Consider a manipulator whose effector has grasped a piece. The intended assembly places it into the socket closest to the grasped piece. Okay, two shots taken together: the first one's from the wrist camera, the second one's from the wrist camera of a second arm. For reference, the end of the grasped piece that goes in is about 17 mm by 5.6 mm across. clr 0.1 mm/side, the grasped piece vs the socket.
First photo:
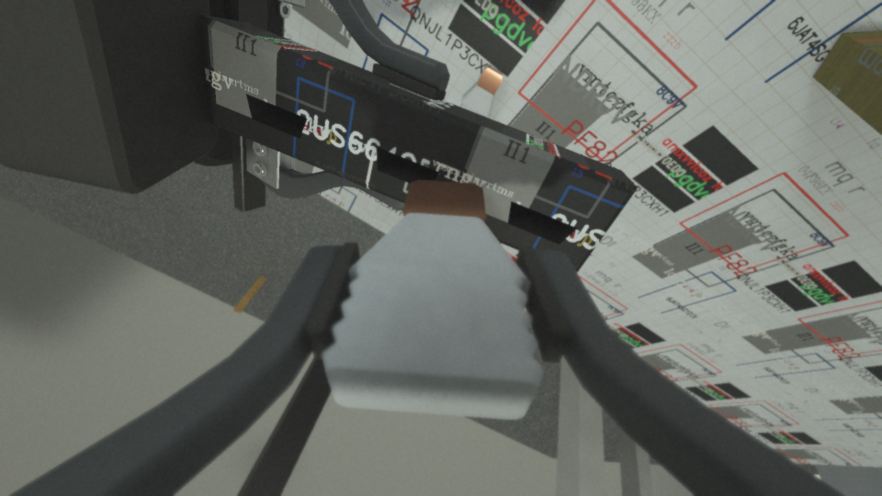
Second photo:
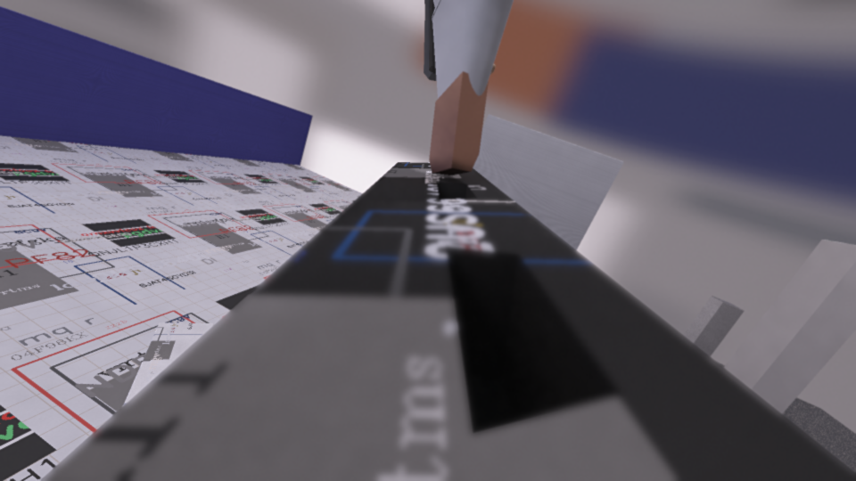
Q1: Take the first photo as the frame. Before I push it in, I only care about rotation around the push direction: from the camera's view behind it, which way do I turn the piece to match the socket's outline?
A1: Clockwise
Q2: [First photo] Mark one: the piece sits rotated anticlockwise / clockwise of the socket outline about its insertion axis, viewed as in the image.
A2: anticlockwise
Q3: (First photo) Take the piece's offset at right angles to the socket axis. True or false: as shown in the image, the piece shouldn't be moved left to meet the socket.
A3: False
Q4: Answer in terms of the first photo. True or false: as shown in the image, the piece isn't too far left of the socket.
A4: True
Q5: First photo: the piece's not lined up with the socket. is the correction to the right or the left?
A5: to the left
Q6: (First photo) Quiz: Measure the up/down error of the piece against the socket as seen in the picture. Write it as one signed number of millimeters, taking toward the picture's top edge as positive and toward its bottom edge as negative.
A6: -4 mm
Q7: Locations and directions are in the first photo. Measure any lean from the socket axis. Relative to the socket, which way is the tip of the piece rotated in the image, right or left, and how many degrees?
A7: Left, 11 degrees
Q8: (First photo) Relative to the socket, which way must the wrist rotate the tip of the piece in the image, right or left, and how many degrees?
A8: Right, 11 degrees
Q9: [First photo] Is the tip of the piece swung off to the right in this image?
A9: No.
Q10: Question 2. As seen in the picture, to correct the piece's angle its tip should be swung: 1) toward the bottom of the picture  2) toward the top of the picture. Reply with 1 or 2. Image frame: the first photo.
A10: 1
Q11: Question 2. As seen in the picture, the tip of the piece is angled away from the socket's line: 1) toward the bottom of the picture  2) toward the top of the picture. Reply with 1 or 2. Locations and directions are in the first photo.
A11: 2
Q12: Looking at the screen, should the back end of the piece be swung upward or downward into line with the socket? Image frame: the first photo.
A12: upward
